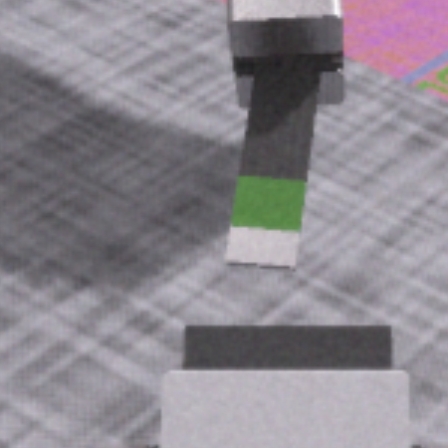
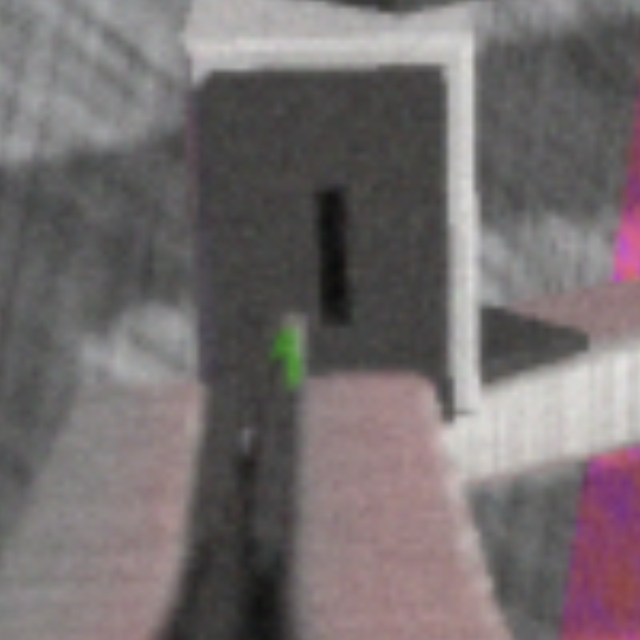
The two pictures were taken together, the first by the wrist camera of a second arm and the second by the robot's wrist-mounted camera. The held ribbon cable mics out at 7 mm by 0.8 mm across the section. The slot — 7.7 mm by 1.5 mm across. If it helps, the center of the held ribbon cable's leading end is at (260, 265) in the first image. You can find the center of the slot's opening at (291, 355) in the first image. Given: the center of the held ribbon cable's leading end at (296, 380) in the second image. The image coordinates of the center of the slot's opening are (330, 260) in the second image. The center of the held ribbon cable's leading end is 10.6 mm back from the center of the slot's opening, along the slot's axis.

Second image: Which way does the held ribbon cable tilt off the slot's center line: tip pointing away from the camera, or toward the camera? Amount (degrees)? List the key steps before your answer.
If it were straight, the held ribbon cable would be seen about 18° from end-on
It's seen about 13° from end-on
Its back end leans 18 - 13 = 5° toward the camera, so its tip points away from the camera
=> away, 5 degrees

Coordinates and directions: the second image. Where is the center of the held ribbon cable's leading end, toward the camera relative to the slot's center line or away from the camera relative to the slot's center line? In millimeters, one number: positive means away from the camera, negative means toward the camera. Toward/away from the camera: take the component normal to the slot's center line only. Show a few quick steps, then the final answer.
The second image: tip at (296, 380), slot at (330, 260)
The first image: tip at (260, 265), slot at (291, 355)
Let g be the gap along the axis, d the offset away from the second image's camera, and s the offset to the right in the second image
s ≈ -1.1 mm
In the second image it looks 6.3 mm out along the axis: 0.28 g + 0.96 d + 0.01 s = 6.3
In the first image it looks 8.9 mm out along the axis: 0.91 g - 0.08 d + 0.41 s = 8.9
Solving: g = 10.6 mm, d = 3.5 mm
=> 3.5

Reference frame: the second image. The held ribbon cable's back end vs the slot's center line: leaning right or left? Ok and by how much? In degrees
left, 2 degrees
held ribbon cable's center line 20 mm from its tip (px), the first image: (284, 99)
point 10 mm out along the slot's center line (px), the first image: (292, 263)
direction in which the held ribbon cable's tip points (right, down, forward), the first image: [-0.10, 0.94, -0.34]
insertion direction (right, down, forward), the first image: [0.00, 0.95, -0.32]
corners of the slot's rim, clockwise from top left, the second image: (314, 192), (341, 192), (346, 327), (319, 328)
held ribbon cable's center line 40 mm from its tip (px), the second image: (234, 602)
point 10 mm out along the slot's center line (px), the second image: (325, 314)
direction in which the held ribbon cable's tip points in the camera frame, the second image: [0.03, -0.26, 0.97]
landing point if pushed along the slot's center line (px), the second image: (304, 320)
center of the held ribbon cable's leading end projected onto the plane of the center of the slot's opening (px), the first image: (257, 361)

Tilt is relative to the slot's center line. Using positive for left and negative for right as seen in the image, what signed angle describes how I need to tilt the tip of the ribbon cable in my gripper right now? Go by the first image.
-6°

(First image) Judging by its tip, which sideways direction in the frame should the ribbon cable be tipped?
Right
